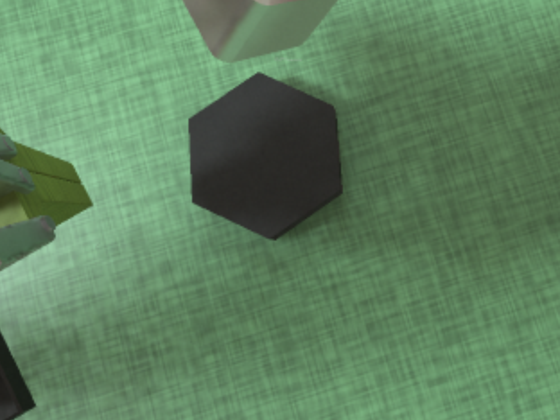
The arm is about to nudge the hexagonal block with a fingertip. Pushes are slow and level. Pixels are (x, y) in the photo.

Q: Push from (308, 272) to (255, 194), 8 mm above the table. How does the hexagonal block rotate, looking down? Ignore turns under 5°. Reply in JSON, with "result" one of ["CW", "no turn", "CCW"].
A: {"result": "CW"}

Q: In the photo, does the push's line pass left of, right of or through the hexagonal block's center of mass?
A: Left of it

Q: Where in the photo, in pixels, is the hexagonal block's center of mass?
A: (267, 156)

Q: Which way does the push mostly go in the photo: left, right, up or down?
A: up
